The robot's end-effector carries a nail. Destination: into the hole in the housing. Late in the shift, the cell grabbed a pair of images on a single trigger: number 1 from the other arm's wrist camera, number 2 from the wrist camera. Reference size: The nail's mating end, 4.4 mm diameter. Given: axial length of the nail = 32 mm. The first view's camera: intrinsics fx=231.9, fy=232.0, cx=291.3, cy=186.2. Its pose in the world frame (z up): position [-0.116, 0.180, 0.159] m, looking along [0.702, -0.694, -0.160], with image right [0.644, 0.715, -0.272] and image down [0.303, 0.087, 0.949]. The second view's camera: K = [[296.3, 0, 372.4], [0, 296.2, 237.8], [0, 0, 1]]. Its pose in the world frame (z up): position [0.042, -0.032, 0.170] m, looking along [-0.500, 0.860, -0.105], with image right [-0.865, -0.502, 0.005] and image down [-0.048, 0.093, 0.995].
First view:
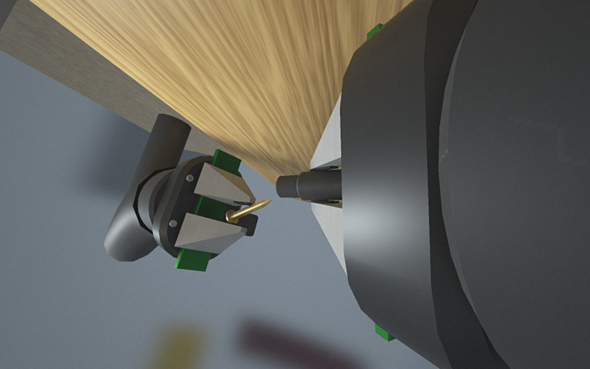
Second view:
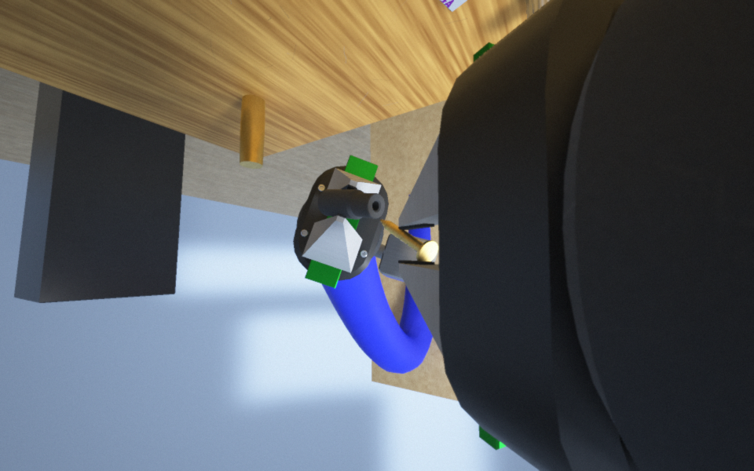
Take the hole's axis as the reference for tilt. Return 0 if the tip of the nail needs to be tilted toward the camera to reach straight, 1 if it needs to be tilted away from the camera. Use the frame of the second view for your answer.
0
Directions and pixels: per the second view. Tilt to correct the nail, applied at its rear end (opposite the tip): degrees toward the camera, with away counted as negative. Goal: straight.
-8°
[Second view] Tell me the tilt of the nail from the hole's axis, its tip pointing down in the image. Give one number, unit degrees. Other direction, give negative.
-18
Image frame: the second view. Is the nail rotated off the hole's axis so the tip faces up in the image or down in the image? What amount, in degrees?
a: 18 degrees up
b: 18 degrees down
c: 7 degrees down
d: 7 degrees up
a
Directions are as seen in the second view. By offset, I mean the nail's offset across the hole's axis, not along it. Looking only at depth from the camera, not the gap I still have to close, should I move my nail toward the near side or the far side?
Toward the far side.
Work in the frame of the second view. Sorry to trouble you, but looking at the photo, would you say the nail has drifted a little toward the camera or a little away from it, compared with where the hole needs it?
toward
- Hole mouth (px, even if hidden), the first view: (280, 186)
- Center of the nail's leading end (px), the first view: (271, 199)
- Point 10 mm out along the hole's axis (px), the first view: (265, 187)
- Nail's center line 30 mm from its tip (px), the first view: (234, 216)
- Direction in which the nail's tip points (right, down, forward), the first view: [0.82, -0.37, -0.43]
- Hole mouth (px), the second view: (376, 206)
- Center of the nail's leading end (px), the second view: (380, 219)
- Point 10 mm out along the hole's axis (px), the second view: (392, 207)
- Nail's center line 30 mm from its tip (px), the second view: (424, 250)
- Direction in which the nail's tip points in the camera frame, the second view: [-0.53, -0.43, 0.73]
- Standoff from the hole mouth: 0.0071 m
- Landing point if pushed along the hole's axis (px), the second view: (369, 218)
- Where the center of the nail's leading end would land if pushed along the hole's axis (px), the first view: (282, 199)
